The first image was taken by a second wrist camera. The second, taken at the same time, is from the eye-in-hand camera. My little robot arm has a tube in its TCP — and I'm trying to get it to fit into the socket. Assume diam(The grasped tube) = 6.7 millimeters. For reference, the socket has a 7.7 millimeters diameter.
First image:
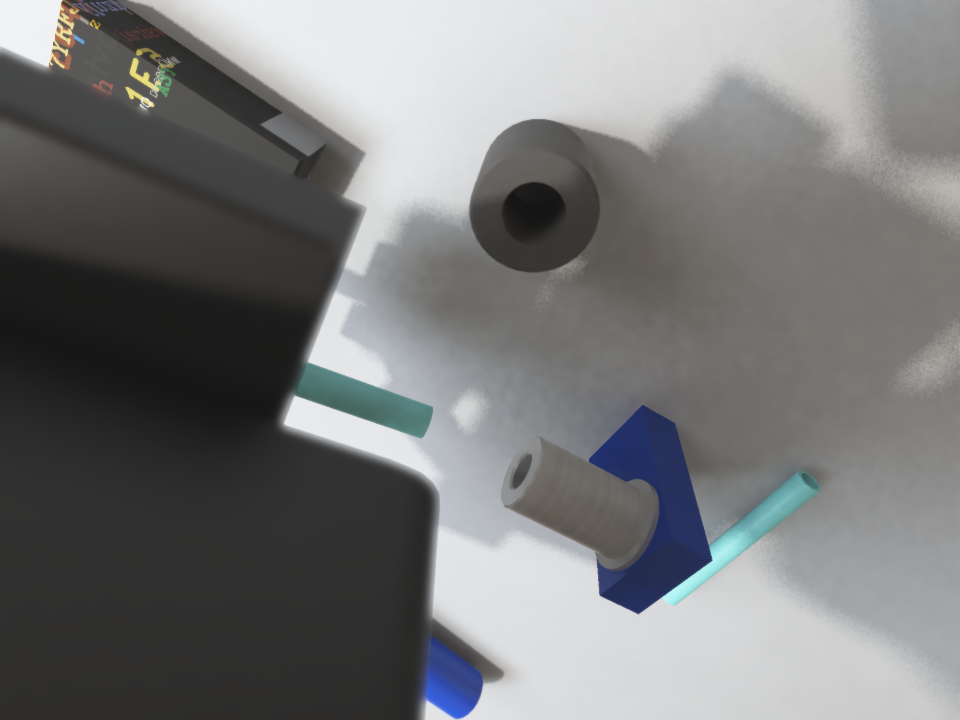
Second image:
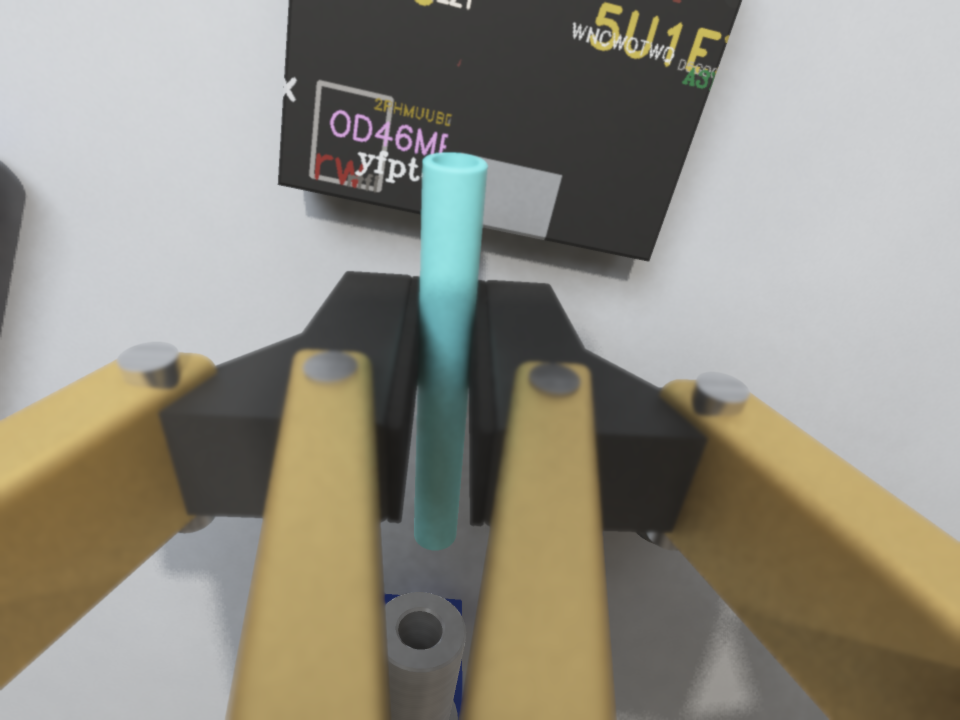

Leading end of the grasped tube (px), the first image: (426, 422)
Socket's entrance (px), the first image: (520, 470)
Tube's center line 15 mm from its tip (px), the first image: (353, 397)
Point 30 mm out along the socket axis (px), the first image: (389, 403)
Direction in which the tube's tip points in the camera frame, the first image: [0.90, 0.35, 0.26]
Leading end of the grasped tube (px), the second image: (435, 533)
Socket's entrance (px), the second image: (420, 627)
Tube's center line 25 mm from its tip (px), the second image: (442, 407)
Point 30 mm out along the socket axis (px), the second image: (441, 492)
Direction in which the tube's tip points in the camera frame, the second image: [-0.08, 0.83, 0.55]
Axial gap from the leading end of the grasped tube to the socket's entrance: 21.9 mm
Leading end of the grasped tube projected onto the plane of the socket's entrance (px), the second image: (420, 628)
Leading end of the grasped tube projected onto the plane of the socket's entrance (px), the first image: (520, 470)
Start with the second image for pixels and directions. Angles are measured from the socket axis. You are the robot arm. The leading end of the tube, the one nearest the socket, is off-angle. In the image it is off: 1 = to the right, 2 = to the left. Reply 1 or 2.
1
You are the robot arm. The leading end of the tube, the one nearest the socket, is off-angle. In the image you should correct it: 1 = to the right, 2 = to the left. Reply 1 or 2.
2
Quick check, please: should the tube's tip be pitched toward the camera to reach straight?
Yes
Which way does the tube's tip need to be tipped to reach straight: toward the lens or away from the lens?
Toward the lens, by 6.9°.
